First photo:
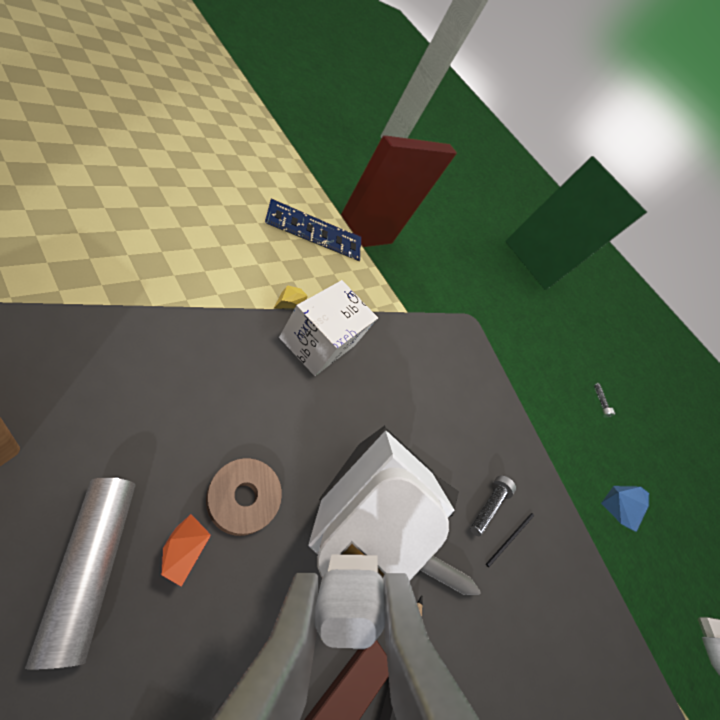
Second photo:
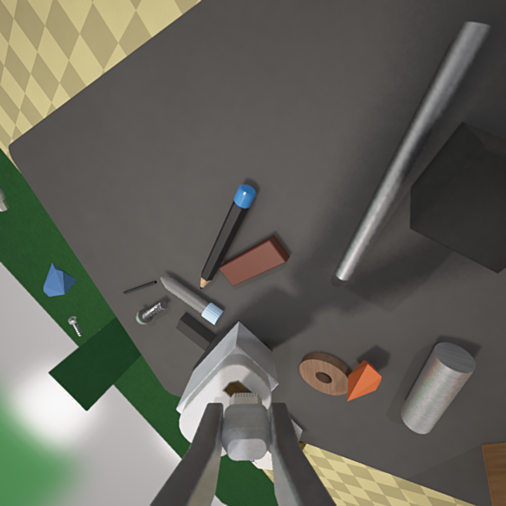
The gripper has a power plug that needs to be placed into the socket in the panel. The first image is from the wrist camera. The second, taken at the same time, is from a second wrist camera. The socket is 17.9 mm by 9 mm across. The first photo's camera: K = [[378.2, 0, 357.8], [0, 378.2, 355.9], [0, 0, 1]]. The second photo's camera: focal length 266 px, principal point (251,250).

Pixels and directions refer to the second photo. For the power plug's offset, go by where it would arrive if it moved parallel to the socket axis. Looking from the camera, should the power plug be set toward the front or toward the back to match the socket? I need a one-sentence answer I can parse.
It should be set toward the front.
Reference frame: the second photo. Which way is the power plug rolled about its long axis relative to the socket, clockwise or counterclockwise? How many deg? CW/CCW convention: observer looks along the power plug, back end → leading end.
counterclockwise, 43°
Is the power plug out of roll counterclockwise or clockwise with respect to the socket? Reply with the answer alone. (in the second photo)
counterclockwise
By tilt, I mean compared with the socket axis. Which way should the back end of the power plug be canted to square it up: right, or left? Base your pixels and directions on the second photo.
It should be canted left.
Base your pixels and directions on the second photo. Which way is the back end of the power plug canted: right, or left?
It's canted right.
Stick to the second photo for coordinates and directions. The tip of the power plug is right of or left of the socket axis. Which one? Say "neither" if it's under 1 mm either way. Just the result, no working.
right
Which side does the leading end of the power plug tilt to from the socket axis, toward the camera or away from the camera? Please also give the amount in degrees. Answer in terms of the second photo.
0°
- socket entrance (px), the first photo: (360,567)
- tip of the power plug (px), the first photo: (354,566)
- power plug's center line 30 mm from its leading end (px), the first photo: (349,620)
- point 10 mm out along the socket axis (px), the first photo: (360,582)
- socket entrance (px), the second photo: (241,395)
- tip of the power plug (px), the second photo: (245,400)
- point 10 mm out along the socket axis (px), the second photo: (240,405)
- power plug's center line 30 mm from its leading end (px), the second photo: (246,440)
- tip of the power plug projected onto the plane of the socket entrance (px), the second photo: (245,398)
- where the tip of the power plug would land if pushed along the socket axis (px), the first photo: (354,562)
